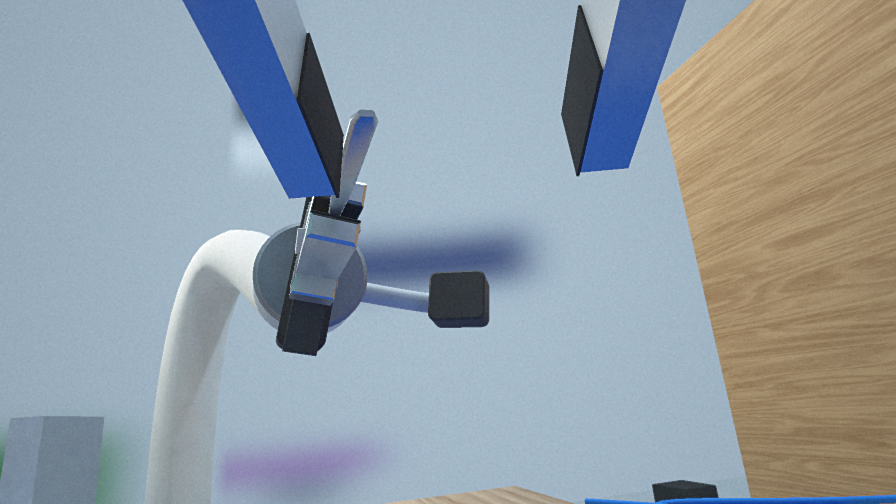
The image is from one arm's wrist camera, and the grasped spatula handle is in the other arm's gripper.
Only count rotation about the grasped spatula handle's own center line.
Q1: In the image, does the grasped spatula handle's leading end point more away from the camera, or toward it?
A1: Toward

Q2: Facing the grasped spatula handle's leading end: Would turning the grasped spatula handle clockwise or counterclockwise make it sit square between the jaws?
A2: Clockwise

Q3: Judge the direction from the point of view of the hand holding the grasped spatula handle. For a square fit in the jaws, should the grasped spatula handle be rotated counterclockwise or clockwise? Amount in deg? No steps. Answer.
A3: Counterclockwise, 15 degrees
